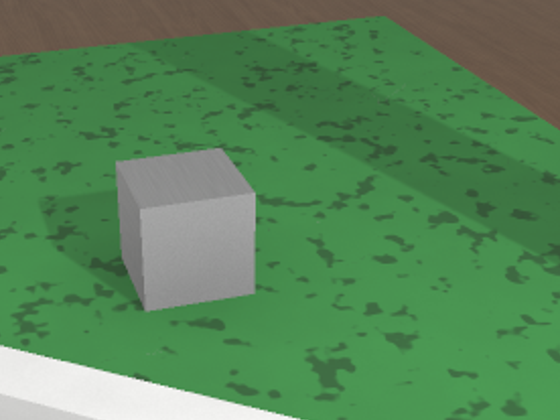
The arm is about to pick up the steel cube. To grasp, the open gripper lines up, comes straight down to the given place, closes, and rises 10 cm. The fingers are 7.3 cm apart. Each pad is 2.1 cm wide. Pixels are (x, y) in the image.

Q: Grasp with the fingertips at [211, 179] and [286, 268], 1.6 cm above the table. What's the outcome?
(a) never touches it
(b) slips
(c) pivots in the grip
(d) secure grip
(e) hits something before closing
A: d
